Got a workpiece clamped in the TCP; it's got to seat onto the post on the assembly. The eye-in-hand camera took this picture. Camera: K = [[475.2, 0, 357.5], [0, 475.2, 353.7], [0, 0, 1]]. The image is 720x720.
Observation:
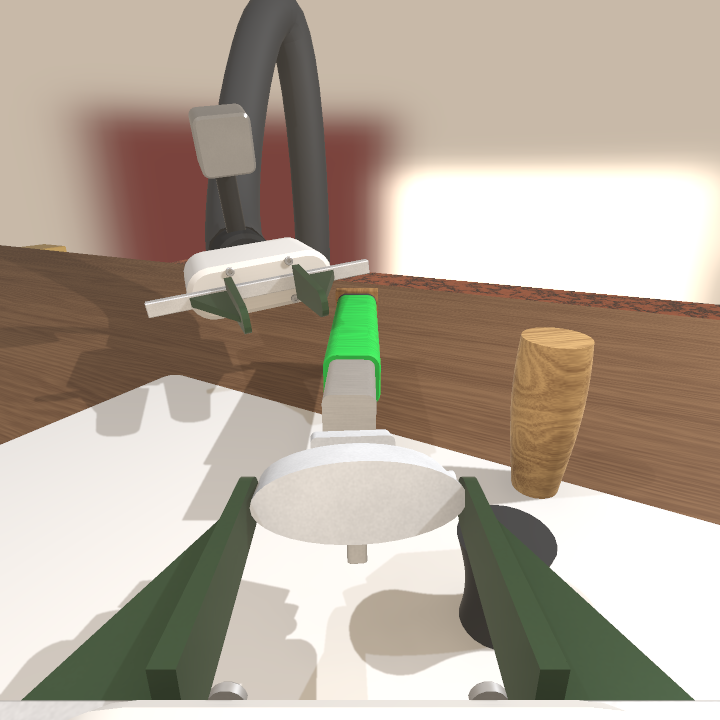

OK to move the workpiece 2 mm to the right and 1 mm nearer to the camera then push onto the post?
Not yet. That move goes the wrong way. Tilt the workpiece's tail end 5° to the left and 20° further from the camera, pivoting on its leading end. Move the workpiece 2 mm to the left and 1 mm nearer to the camera. Then slide it straight on.
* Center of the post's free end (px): [349, 419]
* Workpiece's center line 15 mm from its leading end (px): [355, 484]
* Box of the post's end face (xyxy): [321, 394, 376, 443]
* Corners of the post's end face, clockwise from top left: [321, 394], [376, 395], [375, 443], [322, 442]
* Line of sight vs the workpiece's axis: 16°
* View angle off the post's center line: 28°
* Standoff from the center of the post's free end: 29 mm
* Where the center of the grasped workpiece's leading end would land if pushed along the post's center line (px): [353, 422]
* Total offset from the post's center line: 2 mm
